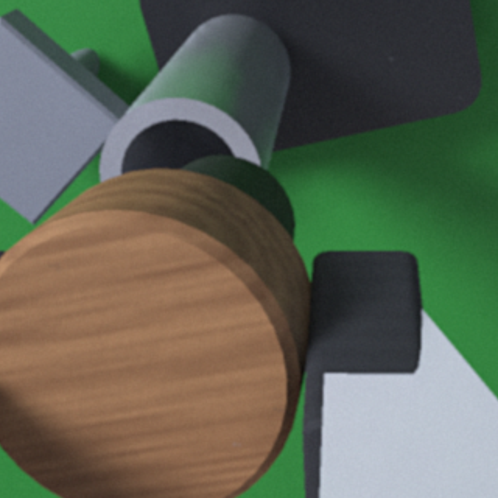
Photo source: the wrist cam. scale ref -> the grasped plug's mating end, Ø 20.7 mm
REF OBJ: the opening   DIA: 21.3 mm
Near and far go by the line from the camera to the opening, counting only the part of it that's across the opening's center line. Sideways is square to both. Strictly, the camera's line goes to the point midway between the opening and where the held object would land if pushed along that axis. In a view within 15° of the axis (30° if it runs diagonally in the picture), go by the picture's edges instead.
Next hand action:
Tilt the grasped plug's rear end 5° right and 5° away from the camera, pivoting on its leading end. Move the grasped plug 8.9 mm left and 12.1 mm away from the camera. Then push it straight in.
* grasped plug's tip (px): (225, 224)
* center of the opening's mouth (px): (180, 177)
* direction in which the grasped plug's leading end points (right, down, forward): [0.11, -0.30, 0.95]
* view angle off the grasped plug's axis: 20°
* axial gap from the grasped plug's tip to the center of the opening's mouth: 38.1 mm
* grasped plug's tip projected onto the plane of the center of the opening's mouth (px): (253, 138)
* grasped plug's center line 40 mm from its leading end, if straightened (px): (169, 394)
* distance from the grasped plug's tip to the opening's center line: 15.0 mm
